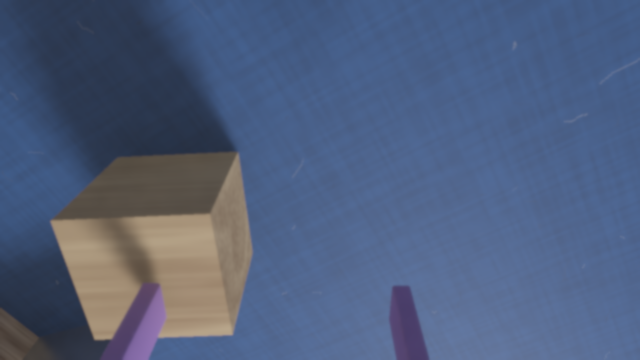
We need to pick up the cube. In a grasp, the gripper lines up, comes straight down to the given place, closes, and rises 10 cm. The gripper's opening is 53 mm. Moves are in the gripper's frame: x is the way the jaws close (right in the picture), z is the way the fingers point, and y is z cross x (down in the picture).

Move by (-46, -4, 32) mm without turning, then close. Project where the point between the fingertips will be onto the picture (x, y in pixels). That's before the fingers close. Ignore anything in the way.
(130, 213)

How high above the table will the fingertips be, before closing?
6 mm

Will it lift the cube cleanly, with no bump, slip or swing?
No

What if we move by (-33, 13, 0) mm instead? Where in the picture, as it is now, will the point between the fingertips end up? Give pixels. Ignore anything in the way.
(144, 340)

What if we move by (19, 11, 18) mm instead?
(349, 287)
